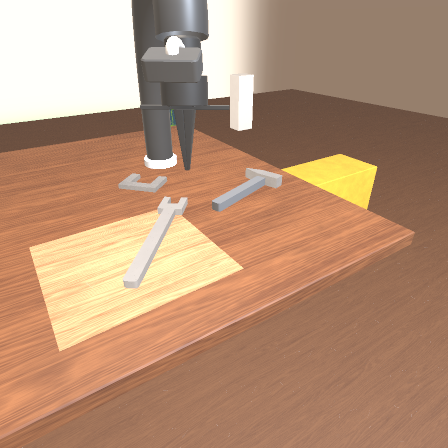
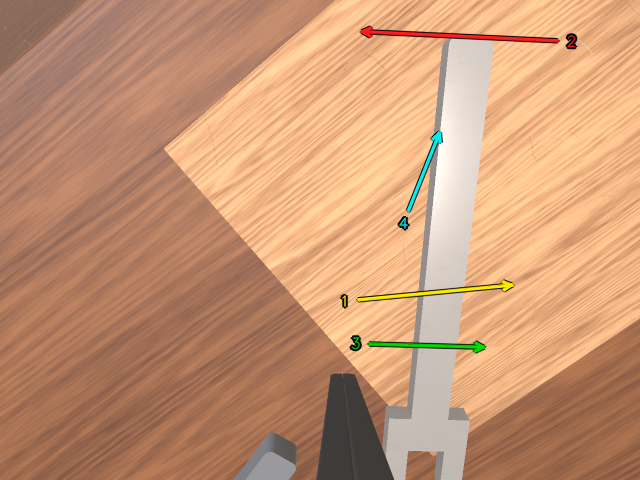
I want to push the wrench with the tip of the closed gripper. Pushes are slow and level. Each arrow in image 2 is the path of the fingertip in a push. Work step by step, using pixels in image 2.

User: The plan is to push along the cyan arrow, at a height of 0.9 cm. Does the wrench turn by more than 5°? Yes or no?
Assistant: Center of mass: (438, 307)
Path: (408, 210) to (439, 133)
Looking along the push, its line passes 3.9 cm left of the center of mass.
The fingertip meets that side 73° from head-on, so it slides along it, and the force ends up near the center of mass.
Answer: No
